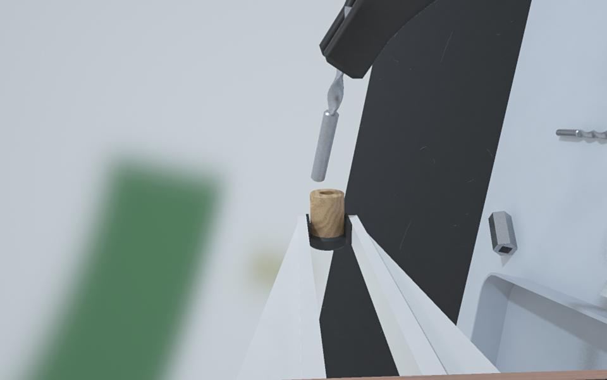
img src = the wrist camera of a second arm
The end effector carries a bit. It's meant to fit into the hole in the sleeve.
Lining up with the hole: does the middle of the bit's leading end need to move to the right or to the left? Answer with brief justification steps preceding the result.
Leading end at (317, 179), hole at (327, 192)
Gap along the axis ≈ 6.4 mm
Pushed straight in, it lands at (317, 193)
Its miss has a component of 9.7 px to the left
Scale that way ≈ 2.26 px/mm
Offset = 9.7 / 2.26 = 4.3 mm
Final answer: Right
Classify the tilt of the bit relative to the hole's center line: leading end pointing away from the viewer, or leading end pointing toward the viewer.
Away
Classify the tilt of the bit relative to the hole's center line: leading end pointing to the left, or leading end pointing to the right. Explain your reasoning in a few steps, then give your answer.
Leading end at (317, 179)
30 mm back along its center line: (331, 114)
If it were straight, that would be at (317, 109)
The difference has a component of 13.7 px to the right
At about 2.45 px/mm, that's 13.7 / 2.45 = 5.6 mm
Its back end leans asin(5.6 / 30) = 11° that way, so its leading end points to the left
Final answer: Left
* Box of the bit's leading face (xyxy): [311, 176, 323, 182]
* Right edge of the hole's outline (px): (334, 192)
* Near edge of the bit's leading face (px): (317, 181)
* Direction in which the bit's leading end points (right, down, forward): [-0.16, 0.84, 0.52]
